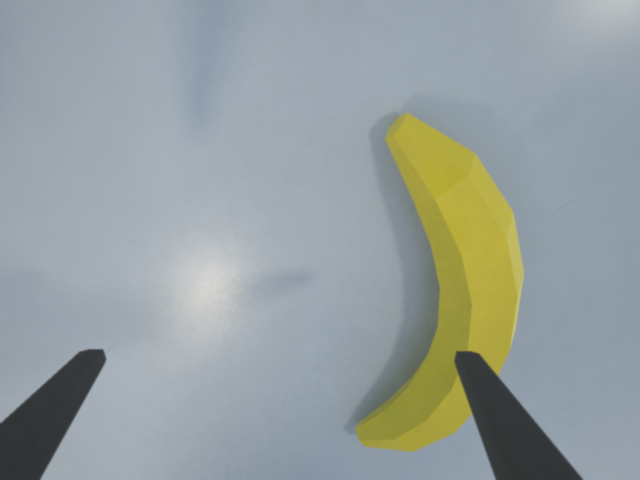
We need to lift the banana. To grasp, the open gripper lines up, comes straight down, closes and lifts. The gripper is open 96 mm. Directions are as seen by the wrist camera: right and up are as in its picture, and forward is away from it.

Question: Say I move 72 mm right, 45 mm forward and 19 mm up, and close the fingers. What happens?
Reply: It's held firmly, and lifts cleanly.
